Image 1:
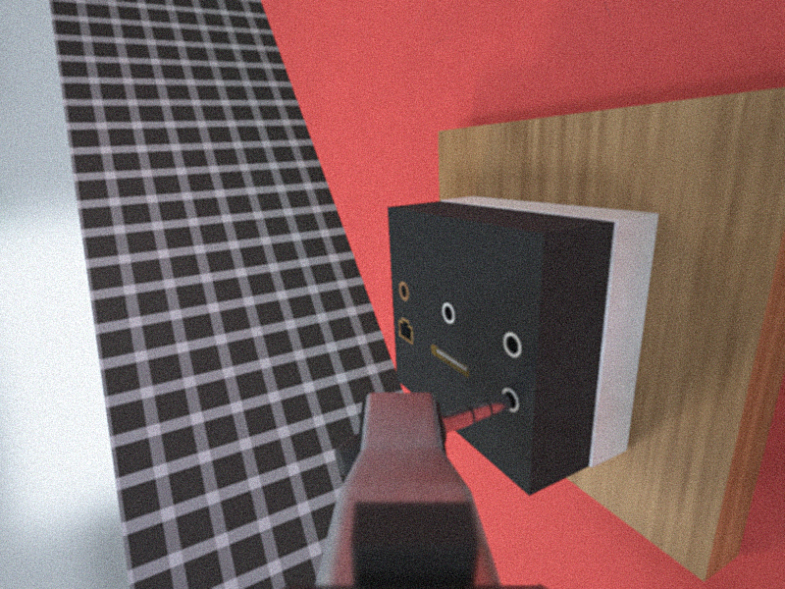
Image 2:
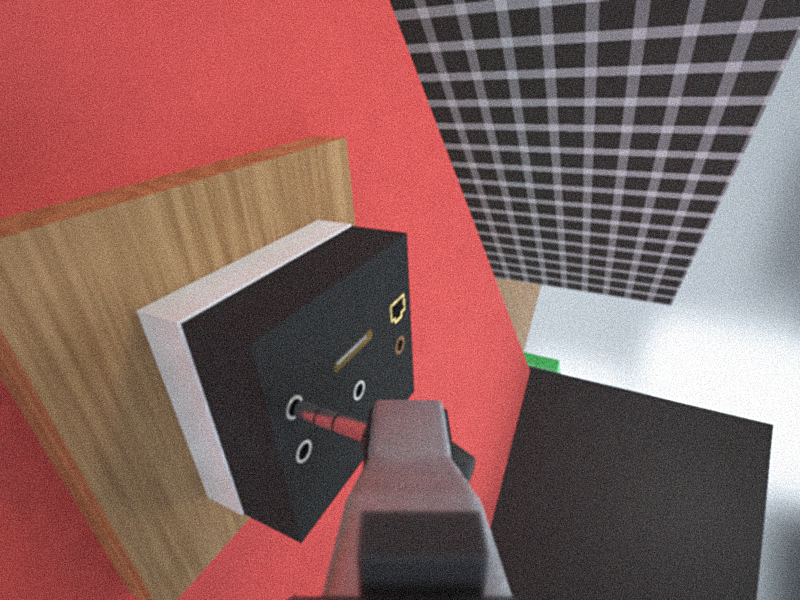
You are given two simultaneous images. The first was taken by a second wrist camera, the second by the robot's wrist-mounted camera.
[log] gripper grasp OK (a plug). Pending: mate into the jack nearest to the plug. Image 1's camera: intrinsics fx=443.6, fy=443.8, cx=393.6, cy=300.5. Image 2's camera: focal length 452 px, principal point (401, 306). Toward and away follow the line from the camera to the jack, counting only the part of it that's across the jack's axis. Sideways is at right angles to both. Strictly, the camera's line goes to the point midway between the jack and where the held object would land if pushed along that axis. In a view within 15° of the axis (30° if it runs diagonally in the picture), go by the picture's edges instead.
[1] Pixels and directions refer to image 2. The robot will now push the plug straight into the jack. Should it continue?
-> Yes. It's lined up and straight, so push it straight in.
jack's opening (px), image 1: (510, 399)
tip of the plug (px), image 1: (507, 401)
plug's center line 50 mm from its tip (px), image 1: (382, 446)
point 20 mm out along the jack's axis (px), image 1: (465, 416)
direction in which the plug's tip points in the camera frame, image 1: [0.89, -0.19, 0.43]
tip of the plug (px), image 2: (298, 408)
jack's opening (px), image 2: (294, 407)
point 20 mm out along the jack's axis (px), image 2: (341, 424)
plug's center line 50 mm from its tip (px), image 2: (426, 454)
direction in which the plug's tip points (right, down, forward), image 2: [-0.89, -0.19, 0.43]
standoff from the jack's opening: 0.15 cm
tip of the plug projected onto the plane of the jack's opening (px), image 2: (294, 407)
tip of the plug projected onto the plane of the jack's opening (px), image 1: (510, 399)
